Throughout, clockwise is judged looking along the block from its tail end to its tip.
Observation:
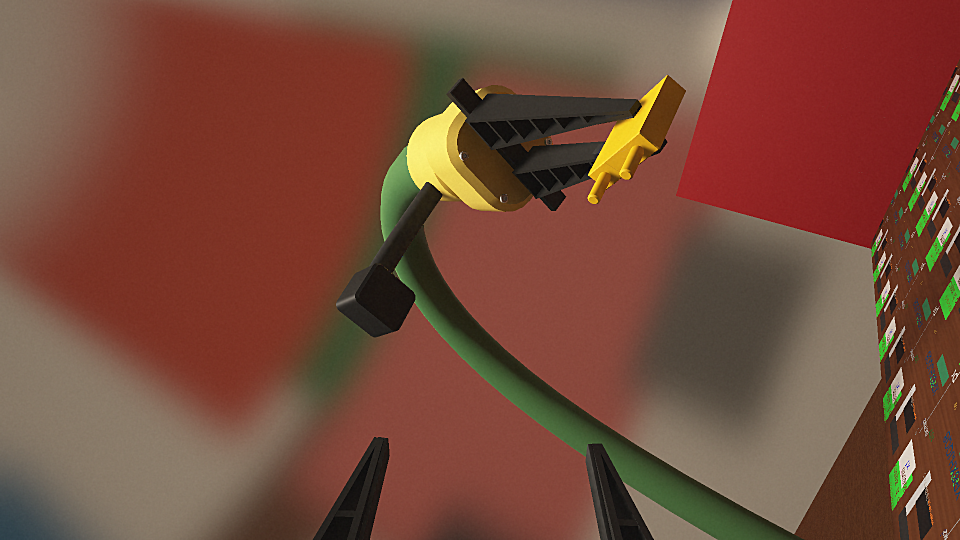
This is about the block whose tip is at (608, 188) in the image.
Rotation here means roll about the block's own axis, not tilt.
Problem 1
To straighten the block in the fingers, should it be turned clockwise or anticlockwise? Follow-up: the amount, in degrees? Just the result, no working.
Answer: 18° anticlockwise
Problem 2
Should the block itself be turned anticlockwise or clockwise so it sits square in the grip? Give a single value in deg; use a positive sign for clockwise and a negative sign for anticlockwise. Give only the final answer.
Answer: -18
